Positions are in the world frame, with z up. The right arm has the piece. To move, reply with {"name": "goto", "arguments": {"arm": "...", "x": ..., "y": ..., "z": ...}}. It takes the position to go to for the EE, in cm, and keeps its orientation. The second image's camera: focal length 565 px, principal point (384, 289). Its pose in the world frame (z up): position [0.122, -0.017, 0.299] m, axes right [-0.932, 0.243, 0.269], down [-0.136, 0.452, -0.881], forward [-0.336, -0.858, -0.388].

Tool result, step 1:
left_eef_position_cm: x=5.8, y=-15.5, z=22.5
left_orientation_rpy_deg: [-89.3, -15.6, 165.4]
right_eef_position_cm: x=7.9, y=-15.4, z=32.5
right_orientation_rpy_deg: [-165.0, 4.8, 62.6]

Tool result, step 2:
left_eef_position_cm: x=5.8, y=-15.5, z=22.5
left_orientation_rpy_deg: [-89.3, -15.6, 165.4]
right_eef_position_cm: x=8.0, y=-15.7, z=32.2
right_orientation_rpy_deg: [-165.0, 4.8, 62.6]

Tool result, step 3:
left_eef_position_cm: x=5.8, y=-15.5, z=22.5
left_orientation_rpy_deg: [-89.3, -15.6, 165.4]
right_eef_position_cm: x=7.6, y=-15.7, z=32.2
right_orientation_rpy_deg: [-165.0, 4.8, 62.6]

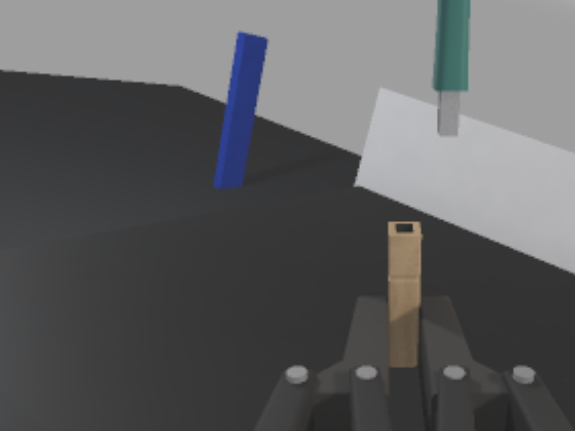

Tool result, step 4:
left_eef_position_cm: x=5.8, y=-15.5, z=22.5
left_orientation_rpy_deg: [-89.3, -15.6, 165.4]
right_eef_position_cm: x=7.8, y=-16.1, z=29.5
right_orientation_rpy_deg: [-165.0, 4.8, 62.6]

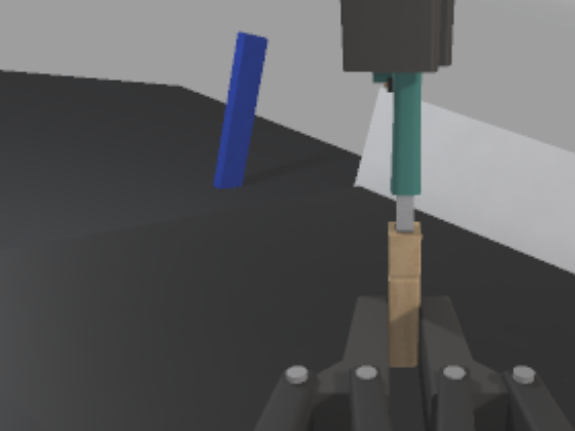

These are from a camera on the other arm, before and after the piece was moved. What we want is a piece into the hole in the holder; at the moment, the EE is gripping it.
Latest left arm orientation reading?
[-89.3, -15.6, 165.4]
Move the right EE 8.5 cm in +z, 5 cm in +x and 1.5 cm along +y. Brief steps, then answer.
Now at x=7.8, y=-16.1, z=29.5
Move by x=5.0, y=1.5, z=8.5
x: 7.8 + 5.0 = 12.8
y: -16.1 + 1.5 = -14.6
z: 29.5 + 8.5 = 38.0
So: {"name": "goto", "arguments": {"arm": "right", "x": 12.8, "y": -14.6, "z": 38.0}}
